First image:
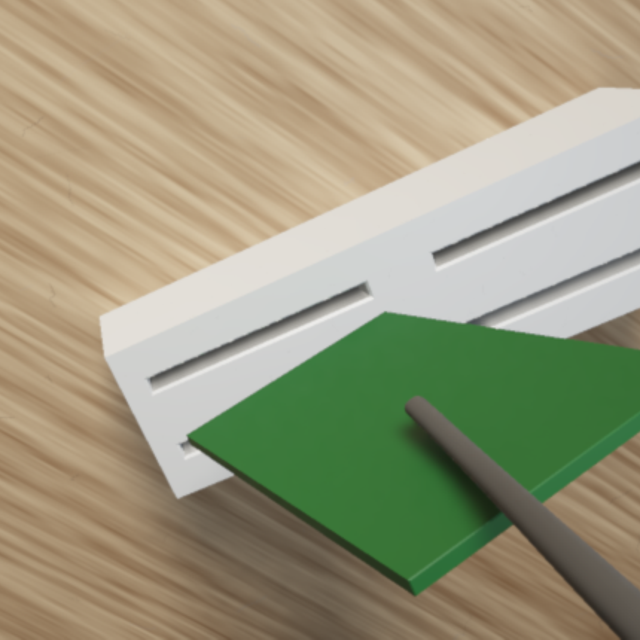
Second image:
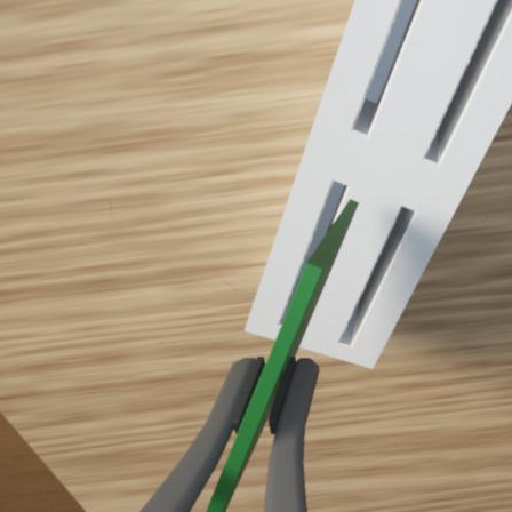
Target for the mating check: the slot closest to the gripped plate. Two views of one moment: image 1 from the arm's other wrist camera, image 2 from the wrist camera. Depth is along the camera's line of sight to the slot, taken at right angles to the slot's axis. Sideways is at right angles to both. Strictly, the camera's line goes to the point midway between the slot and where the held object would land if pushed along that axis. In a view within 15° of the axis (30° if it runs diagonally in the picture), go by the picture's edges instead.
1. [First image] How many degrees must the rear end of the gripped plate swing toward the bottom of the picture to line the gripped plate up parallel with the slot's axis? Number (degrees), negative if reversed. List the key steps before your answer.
Leading end at [290, 375]
50 mm back along its center line: [434, 425]
If it were straight, that would be at [367, 483]
The difference has a component of 51.1 px toward the top of the picture
At about 4.56 px/mm, that's 51.1 / 4.56 = 11.2 mm
Its rear end leans asin(11.2 / 50) = 13° that way, so its leading end points toward the bottom of the picture
Final answer: 13
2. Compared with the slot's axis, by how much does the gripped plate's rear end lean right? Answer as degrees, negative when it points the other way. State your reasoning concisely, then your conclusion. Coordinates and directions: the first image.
Leading end at [290, 375]
50 mm back along its center line: [434, 425]
If it were straight, that would be at [367, 483]
The difference has a component of 66.2 px right
At about 5.11 px/mm, that's 66.2 / 5.11 = 13.0 mm
Its rear end leans asin(13.0 / 50) = 15° that way, so its leading end points left
Final answer: 15
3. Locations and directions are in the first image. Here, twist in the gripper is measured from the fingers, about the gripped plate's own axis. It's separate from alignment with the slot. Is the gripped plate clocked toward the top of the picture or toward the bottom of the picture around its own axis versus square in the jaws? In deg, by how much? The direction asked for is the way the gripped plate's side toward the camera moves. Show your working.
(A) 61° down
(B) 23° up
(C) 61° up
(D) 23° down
Across its leading end, its midline runs from [187, 440] to [386, 316]
Square in the fingers, that would run from [216, 476] to [361, 279]
So it's rolled about 23° toward the top of the picture
Final answer: B
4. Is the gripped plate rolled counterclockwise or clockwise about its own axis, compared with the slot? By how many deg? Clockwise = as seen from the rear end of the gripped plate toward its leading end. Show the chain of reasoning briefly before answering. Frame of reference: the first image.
Across its leading end, its midline runs from [187, 440] to [386, 316]
Matched to the slot, that would run from [188, 441] to [385, 314]
So it's rolled about 1° clockwise
Final answer: clockwise, 1°
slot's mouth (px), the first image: [256, 339]
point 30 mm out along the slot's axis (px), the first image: [287, 384]
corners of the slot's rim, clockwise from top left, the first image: [146, 379], [365, 283], [371, 297], [153, 392]
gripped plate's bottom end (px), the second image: [317, 291]
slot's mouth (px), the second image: [310, 261]
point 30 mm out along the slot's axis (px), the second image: [292, 317]
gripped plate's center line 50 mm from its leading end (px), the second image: [284, 356]
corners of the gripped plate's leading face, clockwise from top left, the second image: [350, 198], [359, 202], [286, 378], [277, 375]
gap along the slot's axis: 17.8 mm
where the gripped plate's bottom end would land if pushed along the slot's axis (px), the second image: [326, 260]
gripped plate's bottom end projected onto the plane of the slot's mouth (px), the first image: [271, 349]
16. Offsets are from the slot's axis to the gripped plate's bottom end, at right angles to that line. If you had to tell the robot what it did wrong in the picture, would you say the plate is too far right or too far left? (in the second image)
I'd say it's too far right.
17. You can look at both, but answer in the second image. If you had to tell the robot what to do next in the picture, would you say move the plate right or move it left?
I'd say move it left.
